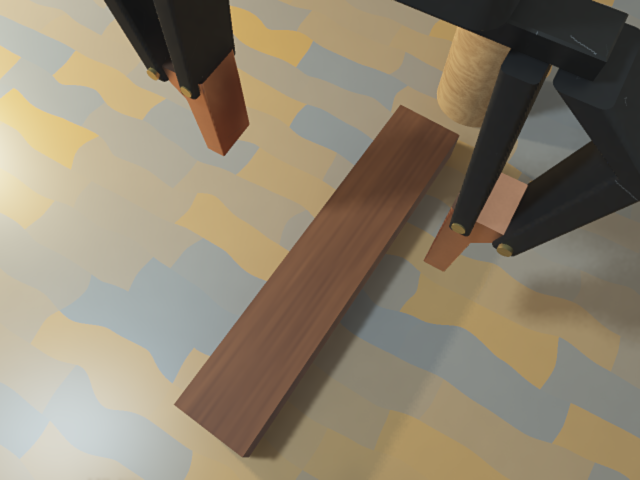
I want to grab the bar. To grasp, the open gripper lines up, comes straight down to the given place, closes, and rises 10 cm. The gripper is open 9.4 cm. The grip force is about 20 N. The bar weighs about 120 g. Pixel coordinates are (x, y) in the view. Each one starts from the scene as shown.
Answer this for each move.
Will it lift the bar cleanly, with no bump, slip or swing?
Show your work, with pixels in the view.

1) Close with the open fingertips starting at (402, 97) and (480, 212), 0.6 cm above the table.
Way in: clear.
The fingers overlap it by 1.7 cm from their tips.
They meet a corner or a slope.
That's too steep for friction to hold.
Answer: No.

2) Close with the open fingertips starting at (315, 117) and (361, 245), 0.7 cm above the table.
Way in: a finger hits the bar at (381, 230).
Answer: No.
